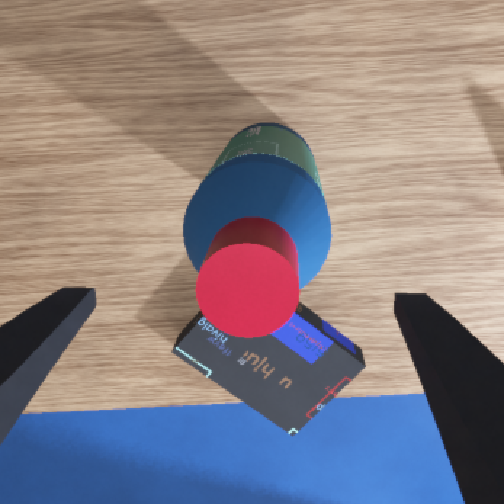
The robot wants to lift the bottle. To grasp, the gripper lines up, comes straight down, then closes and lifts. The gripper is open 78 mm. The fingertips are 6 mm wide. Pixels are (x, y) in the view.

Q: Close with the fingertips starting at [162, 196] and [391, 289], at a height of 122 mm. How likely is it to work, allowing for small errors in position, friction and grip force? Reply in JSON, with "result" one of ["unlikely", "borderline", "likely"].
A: {"result": "borderline"}
